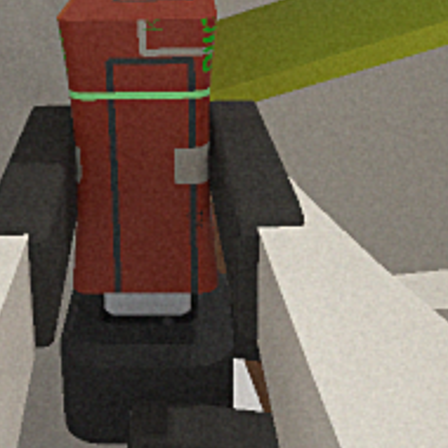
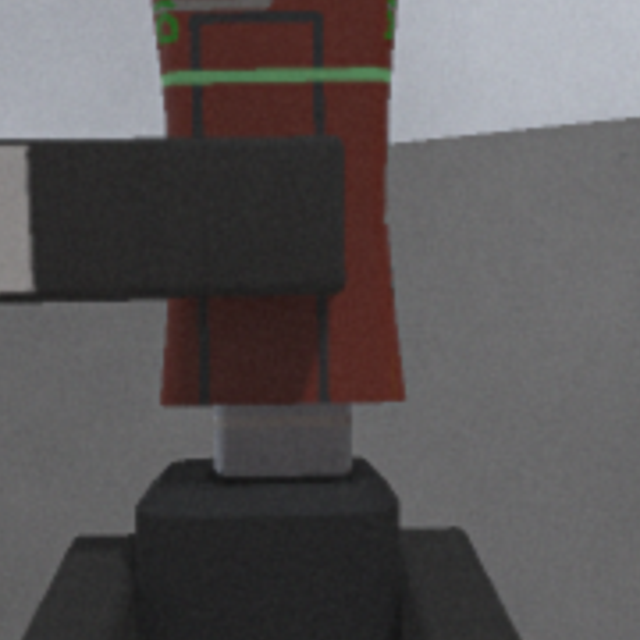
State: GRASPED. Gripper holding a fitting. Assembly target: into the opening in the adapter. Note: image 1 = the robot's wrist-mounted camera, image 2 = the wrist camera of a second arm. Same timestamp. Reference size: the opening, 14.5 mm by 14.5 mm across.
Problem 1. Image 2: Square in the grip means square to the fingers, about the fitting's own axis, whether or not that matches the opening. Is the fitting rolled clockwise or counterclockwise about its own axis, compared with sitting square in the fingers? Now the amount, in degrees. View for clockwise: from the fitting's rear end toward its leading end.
clockwise, 3.0°
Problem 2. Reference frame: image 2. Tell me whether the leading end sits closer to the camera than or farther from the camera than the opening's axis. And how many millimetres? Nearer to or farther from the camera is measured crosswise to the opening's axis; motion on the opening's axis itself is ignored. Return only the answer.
farther, 0.1 mm
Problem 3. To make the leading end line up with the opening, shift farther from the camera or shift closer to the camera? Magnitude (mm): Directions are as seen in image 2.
closer, 0.1 mm
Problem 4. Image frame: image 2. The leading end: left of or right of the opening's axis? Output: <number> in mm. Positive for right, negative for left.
0.2
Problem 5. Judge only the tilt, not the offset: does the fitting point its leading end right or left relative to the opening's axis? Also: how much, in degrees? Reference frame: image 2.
0.0°
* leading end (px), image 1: [149, 289]
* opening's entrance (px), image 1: [150, 292]
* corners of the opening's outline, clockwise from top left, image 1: [111, 268], [193, 268], [194, 320], [102, 320]
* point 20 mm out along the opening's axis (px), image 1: [147, 183]
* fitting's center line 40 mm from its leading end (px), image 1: [142, 61]
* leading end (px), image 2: [284, 466]
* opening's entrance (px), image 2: [282, 471]
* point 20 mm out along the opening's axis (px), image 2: [278, 282]
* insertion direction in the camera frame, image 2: [0.02, 0.99, 0.11]
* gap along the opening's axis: 0.5 mm
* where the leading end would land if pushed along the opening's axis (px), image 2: [284, 471]
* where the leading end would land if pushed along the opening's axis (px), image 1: [149, 292]
